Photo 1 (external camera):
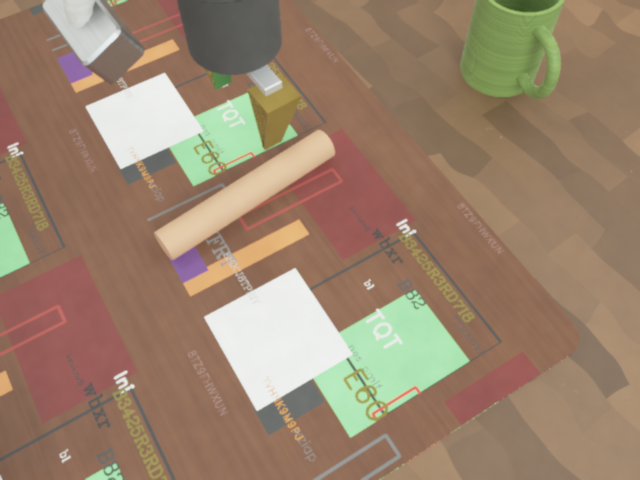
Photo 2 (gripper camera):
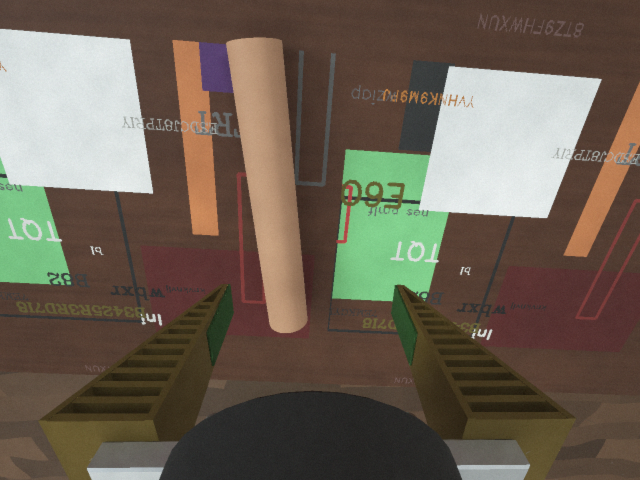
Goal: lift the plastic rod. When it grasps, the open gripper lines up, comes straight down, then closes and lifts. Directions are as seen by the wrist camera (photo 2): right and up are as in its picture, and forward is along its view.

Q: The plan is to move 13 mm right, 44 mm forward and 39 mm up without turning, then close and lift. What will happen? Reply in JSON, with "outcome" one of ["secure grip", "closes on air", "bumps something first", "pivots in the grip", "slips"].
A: {"outcome": "bumps something first"}
